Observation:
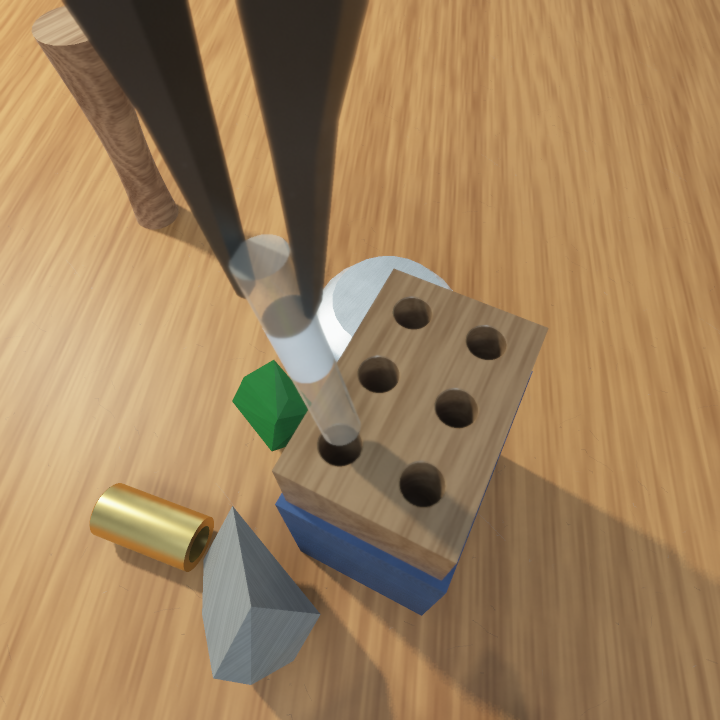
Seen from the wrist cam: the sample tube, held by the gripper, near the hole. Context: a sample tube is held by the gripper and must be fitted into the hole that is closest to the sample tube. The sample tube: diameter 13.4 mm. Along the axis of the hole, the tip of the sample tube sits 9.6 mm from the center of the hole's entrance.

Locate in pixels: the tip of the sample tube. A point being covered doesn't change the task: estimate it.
(341, 428)
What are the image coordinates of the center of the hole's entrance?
(340, 444)
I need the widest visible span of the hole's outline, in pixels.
44
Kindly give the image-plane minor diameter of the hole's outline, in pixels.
41
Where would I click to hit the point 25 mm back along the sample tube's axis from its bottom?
(324, 391)
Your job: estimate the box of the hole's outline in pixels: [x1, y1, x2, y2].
[318, 424, 362, 465]
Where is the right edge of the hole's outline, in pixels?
(362, 442)
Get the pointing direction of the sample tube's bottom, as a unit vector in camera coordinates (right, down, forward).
[0.18, 0.55, 0.82]
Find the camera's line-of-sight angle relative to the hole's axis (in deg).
21
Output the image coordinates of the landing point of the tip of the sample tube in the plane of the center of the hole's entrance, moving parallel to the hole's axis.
(342, 439)
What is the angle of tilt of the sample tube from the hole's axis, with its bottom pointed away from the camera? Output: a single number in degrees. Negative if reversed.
-5
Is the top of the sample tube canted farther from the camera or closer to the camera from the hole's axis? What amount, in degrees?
5° farther
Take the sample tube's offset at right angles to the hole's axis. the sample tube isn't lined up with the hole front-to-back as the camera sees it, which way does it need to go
forward, toward the camera
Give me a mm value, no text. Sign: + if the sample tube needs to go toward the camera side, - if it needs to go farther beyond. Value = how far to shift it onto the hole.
2
